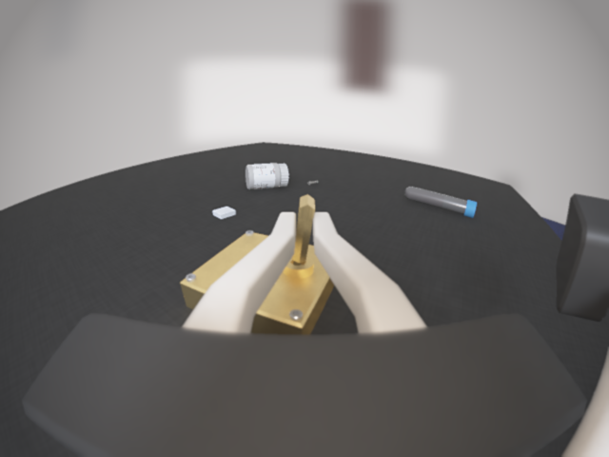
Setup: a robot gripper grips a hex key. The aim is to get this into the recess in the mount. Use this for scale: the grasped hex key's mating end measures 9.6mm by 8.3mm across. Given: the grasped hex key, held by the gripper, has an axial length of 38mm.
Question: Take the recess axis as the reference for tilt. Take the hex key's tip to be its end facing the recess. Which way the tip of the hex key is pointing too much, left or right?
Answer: It points too much to the left.
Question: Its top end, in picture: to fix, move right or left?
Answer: left
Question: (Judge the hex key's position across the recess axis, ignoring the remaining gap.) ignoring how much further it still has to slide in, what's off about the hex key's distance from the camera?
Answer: it's too close
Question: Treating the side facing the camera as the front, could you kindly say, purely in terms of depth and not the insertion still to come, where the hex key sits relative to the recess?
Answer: In front of it
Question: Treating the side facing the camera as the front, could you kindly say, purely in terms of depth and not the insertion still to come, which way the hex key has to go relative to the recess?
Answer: Toward the back
